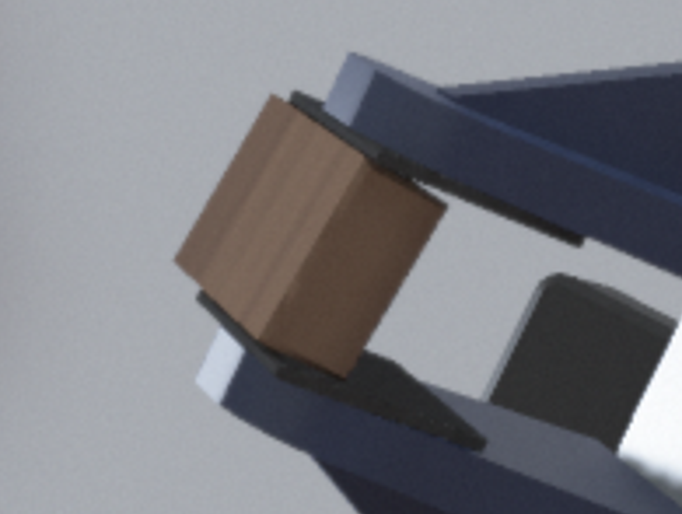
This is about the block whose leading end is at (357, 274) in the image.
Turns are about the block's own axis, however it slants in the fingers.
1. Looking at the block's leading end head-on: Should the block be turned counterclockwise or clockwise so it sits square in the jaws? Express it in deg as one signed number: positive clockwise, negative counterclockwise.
-6
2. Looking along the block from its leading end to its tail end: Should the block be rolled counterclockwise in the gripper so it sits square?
Yes
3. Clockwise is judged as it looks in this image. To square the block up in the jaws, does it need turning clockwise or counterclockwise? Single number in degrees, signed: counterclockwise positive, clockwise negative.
6
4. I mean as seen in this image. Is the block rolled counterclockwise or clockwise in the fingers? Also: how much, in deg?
6° clockwise
